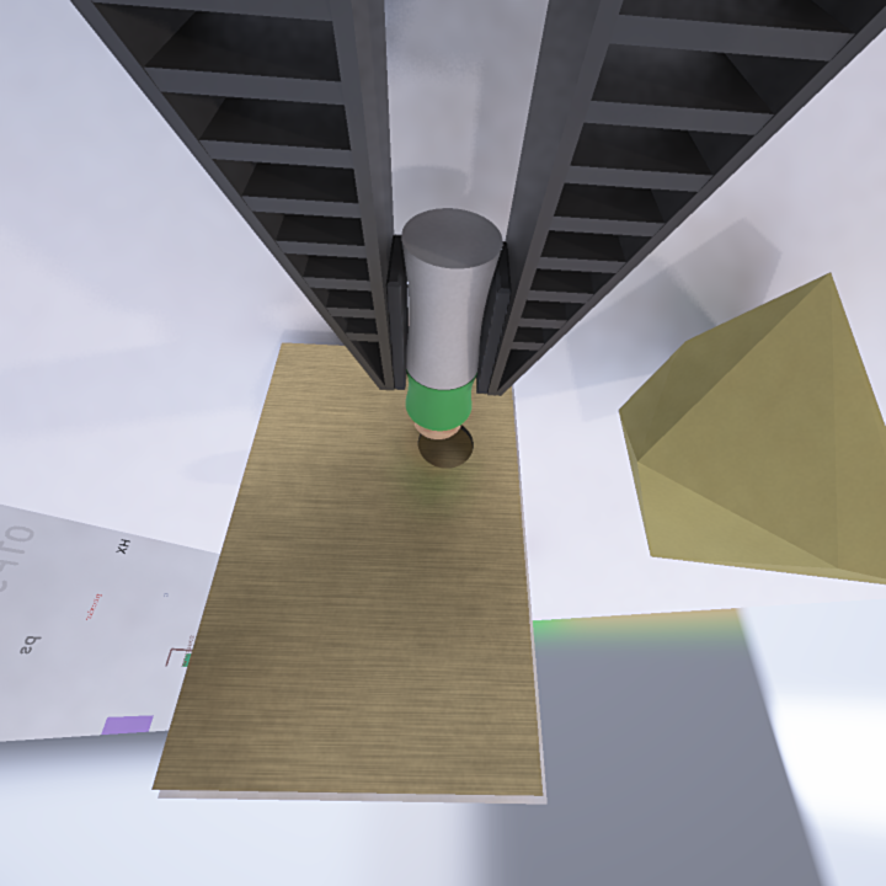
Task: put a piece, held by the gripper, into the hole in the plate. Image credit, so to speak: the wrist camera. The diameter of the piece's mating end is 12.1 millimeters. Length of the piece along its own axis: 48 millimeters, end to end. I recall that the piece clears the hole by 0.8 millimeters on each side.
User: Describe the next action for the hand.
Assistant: Move the piece 2.6 mm to the right and 4.8 mm toward the viewer. Then guide it straight in.
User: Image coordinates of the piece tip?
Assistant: [437, 419]
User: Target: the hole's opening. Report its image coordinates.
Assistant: [445, 443]
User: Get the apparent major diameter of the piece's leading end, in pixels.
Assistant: 47 px
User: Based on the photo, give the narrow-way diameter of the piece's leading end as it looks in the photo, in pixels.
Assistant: 38 px
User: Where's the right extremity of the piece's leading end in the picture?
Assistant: [460, 421]
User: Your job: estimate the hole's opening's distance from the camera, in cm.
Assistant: 10.1 cm
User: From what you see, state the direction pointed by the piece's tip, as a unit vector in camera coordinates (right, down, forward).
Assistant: [-0.06, 0.52, 0.85]
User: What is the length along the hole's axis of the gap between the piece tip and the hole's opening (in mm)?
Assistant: 3.0 mm
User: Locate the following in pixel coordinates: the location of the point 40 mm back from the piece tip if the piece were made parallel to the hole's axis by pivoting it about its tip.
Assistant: [447, 284]
